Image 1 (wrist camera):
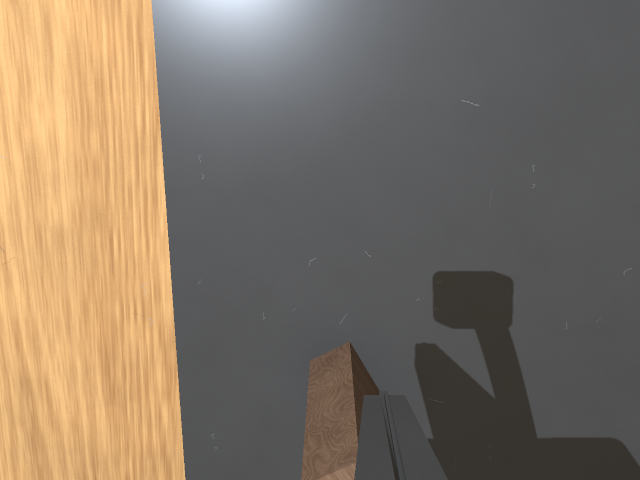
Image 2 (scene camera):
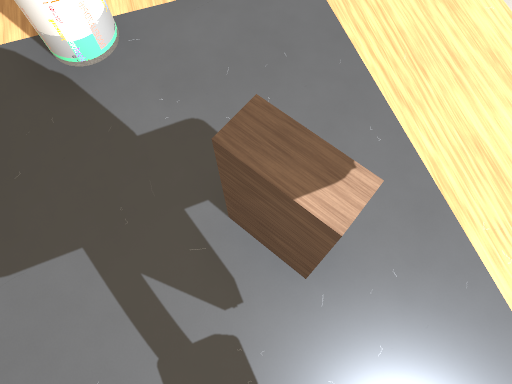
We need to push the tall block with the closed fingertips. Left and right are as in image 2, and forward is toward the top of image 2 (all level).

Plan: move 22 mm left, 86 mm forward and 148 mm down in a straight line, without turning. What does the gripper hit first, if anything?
The tall block
